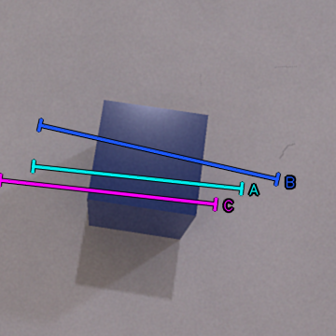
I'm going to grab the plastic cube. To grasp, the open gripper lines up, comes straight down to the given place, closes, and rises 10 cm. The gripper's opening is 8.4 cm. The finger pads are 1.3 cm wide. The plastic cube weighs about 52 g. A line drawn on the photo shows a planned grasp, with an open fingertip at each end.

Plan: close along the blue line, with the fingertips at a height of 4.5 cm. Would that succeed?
No.
